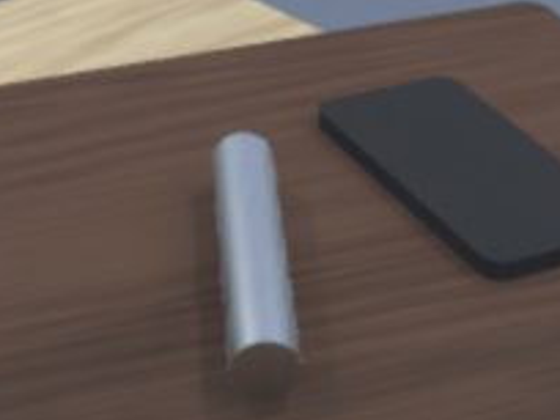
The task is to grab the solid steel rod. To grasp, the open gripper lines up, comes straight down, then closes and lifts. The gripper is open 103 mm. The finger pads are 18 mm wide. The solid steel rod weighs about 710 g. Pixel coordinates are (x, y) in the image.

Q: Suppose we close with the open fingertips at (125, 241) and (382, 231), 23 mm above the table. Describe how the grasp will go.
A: It slips out of the fingers as they lift.
